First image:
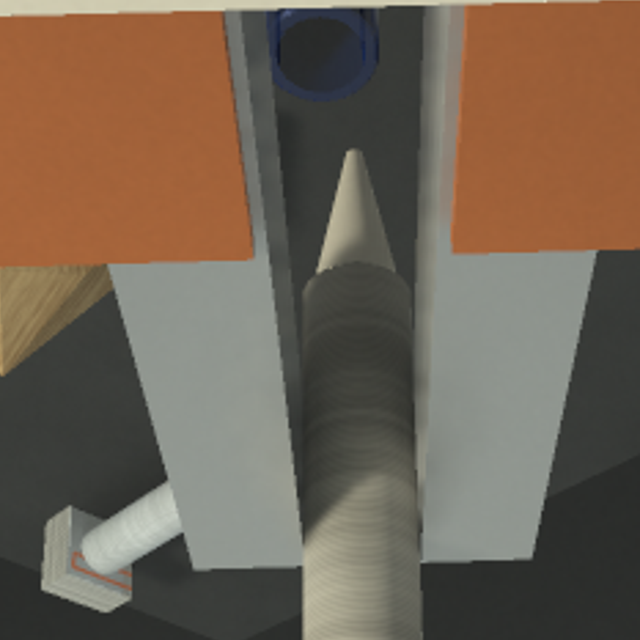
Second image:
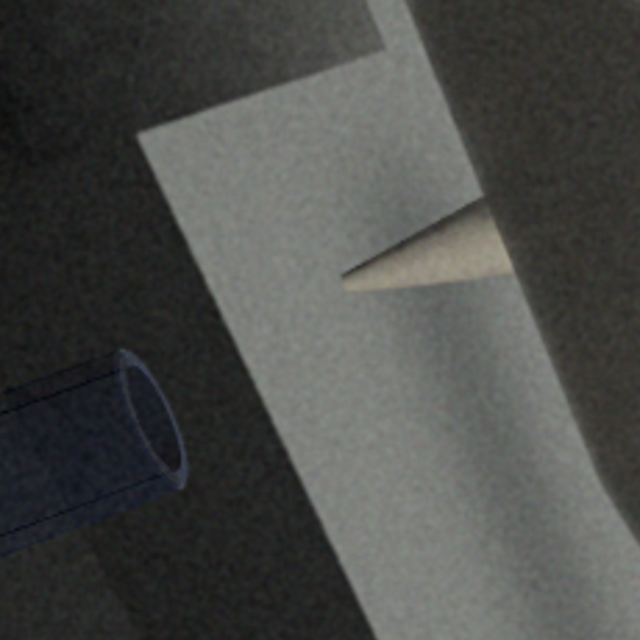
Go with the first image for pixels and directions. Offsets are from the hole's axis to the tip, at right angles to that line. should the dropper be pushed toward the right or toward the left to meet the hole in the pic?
toward the left

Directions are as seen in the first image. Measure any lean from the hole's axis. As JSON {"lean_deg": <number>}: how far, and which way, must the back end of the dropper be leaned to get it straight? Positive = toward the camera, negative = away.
{"lean_deg": 3.5}

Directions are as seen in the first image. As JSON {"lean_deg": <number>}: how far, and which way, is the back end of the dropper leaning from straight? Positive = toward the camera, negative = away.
{"lean_deg": -3.5}

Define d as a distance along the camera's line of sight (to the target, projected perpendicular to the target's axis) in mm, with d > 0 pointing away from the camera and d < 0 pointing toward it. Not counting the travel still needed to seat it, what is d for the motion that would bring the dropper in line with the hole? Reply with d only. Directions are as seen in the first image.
5.7

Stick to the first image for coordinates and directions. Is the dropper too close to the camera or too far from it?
Too close

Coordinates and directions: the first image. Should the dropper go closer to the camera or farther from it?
Farther
